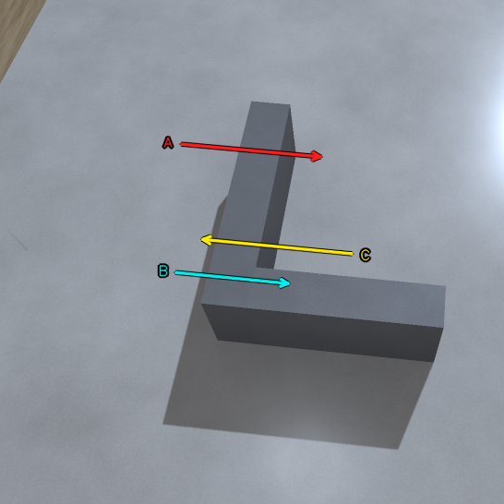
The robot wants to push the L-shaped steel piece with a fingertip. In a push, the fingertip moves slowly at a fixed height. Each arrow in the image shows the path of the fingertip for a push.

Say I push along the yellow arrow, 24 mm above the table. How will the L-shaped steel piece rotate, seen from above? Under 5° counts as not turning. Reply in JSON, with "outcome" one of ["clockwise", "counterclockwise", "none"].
{"outcome": "none"}
